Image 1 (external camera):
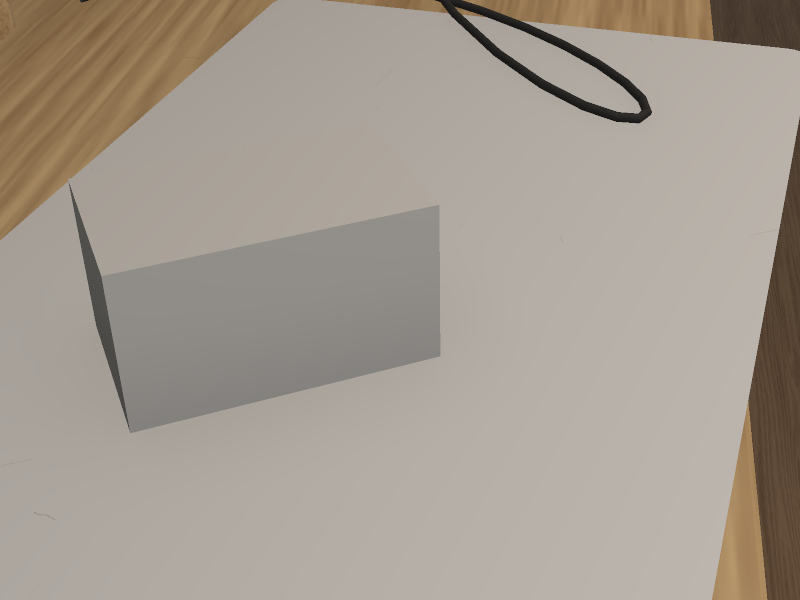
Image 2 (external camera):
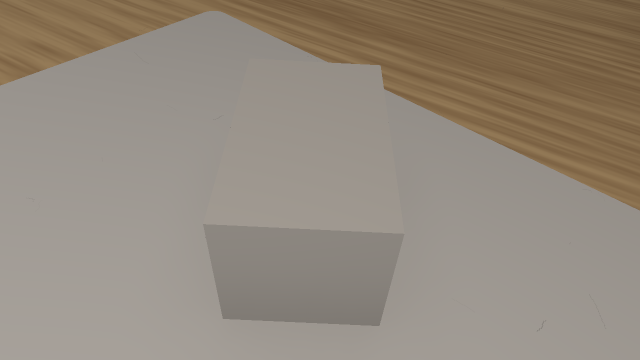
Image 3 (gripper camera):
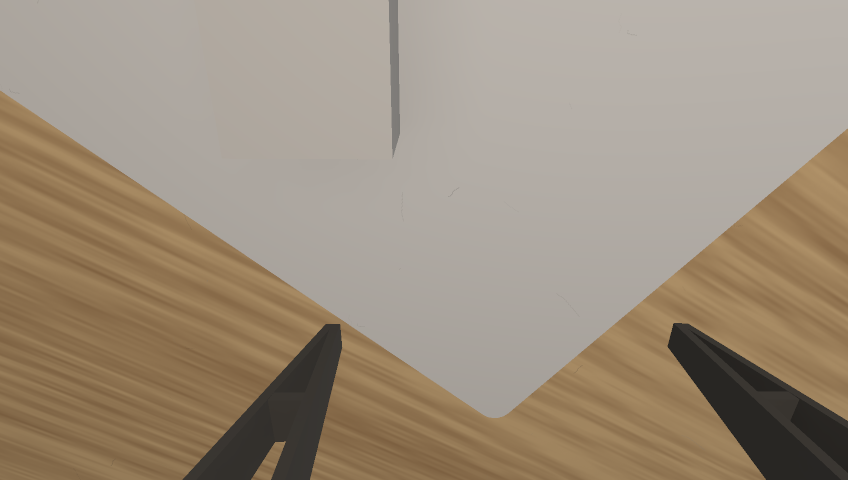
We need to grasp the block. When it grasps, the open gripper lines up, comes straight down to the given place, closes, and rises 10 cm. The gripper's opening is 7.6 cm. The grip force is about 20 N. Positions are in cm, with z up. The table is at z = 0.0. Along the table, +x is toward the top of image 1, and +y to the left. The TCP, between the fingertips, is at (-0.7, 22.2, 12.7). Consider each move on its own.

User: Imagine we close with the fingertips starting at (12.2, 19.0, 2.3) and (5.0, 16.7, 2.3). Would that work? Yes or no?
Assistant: No

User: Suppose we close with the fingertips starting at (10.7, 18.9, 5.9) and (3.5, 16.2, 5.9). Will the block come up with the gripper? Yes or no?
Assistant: No

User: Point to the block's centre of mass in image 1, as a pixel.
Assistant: (257, 269)
